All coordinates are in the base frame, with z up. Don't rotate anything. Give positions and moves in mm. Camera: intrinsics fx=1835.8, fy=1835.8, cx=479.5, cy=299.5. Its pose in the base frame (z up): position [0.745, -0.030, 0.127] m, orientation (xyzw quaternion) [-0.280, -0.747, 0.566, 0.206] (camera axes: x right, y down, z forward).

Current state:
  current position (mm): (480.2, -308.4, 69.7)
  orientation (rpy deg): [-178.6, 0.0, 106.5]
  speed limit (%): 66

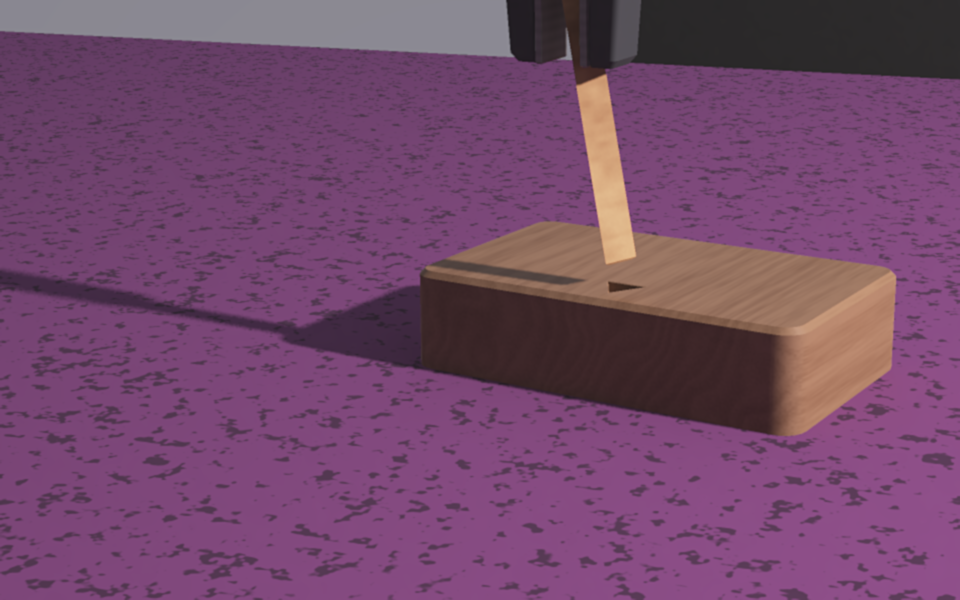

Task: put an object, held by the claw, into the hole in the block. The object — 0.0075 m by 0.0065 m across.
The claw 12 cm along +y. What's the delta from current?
(0.0, 120.0, 0.0)
